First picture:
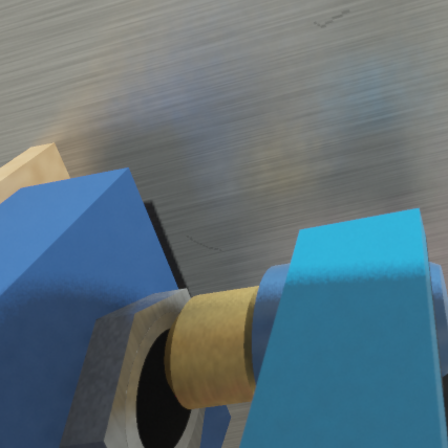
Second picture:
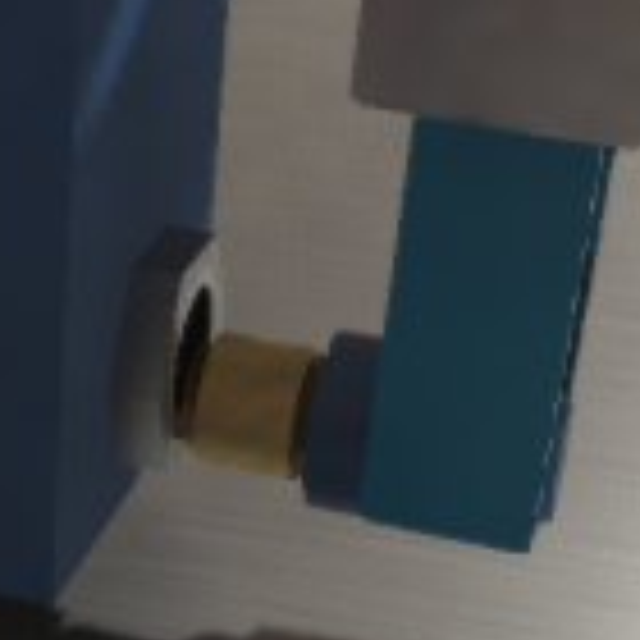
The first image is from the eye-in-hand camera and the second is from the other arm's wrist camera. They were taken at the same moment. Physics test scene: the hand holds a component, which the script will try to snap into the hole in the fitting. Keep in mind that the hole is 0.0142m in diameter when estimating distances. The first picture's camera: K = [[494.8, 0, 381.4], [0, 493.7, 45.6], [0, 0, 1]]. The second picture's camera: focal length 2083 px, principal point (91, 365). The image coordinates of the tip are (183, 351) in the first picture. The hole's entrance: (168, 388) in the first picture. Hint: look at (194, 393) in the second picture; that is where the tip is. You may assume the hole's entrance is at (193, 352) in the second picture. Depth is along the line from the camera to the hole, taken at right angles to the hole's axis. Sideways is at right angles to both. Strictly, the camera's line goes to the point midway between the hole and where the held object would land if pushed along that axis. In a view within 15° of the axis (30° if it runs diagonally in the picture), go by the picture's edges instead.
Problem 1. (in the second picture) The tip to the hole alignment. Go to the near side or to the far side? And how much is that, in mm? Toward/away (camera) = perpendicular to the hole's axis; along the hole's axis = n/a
Near side, 3 mm
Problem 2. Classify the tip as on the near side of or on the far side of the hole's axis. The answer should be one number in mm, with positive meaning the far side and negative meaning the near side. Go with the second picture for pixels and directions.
+3
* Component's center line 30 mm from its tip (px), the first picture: (391, 321)
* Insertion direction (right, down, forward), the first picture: [-0.98, 0.20, 0.09]
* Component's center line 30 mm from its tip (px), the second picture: (482, 447)
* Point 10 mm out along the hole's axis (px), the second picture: (288, 369)
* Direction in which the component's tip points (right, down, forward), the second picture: [-0.94, -0.18, 0.28]
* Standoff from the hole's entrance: 0 mm
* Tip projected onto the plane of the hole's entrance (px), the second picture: (192, 392)
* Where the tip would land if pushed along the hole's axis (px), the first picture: (182, 351)
